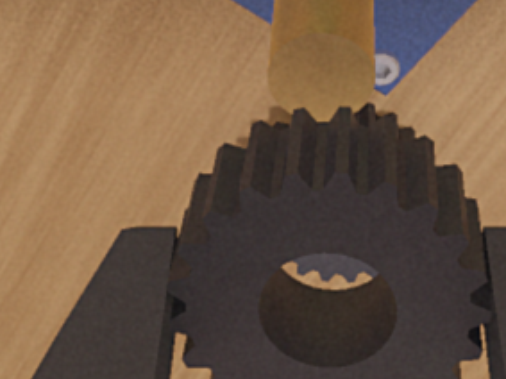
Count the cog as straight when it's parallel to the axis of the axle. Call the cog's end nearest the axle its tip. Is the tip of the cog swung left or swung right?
It's swung right.
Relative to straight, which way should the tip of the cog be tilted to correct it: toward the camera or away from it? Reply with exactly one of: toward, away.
toward
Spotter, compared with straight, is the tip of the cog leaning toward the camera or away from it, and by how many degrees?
Away from the camera, 7°
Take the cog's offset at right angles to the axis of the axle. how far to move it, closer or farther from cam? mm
closer, 4 mm
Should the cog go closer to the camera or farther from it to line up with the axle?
Closer
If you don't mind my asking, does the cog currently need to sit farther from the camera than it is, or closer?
closer
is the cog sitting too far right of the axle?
yes
